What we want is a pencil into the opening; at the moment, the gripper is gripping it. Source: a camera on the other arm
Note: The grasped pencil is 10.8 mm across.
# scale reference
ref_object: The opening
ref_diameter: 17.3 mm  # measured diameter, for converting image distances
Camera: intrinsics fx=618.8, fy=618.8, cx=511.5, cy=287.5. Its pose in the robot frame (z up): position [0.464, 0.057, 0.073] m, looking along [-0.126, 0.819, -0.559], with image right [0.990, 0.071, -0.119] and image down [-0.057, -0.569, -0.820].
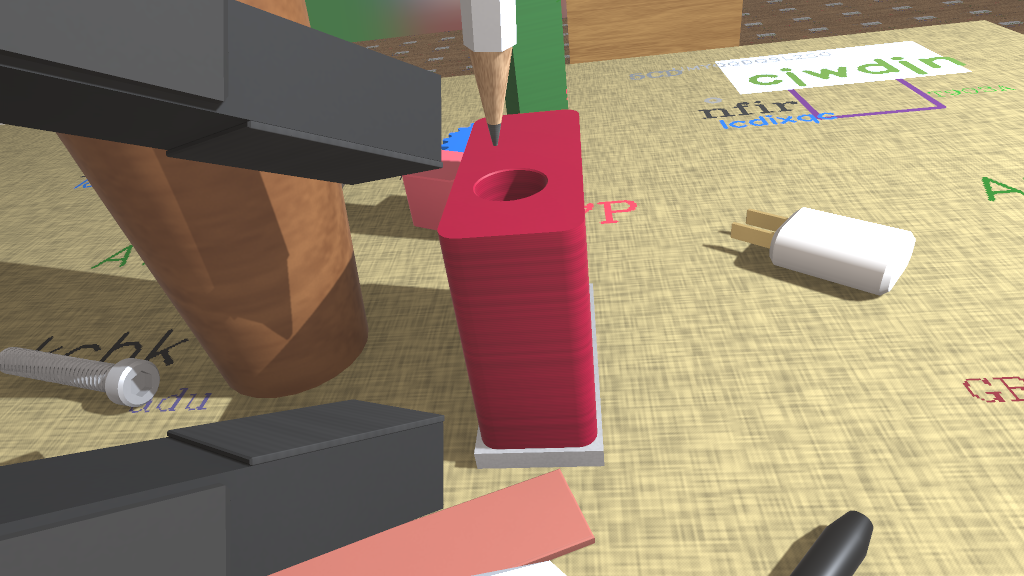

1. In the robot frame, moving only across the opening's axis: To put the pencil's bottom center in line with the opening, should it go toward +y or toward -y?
+y
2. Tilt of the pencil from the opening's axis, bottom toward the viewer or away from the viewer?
Away
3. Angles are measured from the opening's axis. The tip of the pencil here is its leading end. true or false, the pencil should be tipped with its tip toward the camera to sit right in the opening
true
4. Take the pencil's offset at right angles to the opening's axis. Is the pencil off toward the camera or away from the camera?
toward the camera
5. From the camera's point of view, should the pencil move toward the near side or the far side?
Toward the far side.
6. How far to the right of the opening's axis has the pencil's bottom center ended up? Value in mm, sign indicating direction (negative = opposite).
-2.2
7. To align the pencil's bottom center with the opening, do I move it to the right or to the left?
Right
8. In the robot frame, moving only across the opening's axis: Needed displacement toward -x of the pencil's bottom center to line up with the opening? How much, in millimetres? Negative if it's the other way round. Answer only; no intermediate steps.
-1.7
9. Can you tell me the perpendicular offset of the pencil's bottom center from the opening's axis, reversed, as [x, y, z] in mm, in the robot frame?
[1.7, 3.8, 0.0]
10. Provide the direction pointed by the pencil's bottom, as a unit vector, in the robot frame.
[-0.09, 0.08, -0.99]
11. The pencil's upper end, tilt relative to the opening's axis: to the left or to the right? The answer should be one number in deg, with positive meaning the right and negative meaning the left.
+5
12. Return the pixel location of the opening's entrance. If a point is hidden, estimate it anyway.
(510,183)
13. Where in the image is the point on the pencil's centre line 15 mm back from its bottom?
(491,78)
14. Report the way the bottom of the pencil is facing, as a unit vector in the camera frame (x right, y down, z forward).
[0.03, 0.78, 0.63]
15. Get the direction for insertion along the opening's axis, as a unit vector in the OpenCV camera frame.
[0.12, 0.82, 0.56]
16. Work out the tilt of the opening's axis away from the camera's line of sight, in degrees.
65
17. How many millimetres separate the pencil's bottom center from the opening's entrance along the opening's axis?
11.4 mm
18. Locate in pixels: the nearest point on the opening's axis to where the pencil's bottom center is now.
(504,138)
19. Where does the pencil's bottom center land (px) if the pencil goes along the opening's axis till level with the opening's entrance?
(501,191)
